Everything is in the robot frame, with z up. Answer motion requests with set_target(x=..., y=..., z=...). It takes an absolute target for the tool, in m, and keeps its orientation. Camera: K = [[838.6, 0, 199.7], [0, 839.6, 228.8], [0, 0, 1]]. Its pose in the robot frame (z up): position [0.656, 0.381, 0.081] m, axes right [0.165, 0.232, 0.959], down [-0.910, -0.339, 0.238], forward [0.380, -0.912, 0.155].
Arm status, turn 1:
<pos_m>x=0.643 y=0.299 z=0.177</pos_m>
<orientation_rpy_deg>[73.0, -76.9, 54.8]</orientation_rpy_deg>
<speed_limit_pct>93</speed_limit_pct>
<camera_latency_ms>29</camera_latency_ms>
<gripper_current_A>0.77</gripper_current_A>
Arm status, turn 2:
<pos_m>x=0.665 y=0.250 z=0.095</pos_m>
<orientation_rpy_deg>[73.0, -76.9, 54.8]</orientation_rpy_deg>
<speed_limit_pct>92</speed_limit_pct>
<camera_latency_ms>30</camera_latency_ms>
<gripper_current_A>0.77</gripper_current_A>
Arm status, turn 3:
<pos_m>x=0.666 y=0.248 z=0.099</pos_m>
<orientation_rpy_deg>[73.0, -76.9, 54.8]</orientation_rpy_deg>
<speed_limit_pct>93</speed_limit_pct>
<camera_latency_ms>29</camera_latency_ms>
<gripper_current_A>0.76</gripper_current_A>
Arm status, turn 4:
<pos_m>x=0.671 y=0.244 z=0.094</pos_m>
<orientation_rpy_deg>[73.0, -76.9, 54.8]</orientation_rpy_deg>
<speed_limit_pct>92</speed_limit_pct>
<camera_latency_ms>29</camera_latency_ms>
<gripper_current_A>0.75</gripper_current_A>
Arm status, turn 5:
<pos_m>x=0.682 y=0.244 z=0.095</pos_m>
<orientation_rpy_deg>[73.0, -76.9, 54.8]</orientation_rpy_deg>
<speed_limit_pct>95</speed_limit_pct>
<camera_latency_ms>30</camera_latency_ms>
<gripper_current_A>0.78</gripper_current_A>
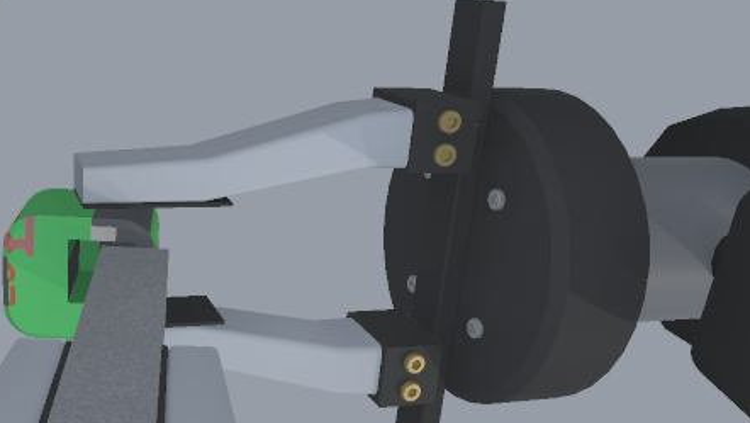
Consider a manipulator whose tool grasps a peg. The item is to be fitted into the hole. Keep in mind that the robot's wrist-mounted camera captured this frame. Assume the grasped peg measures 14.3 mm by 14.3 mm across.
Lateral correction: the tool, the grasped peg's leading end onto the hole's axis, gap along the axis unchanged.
set_target(x=0.682, y=0.243, z=0.088)
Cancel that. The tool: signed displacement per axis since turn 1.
x=0.039 y=-0.055 z=-0.082
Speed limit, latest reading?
95%
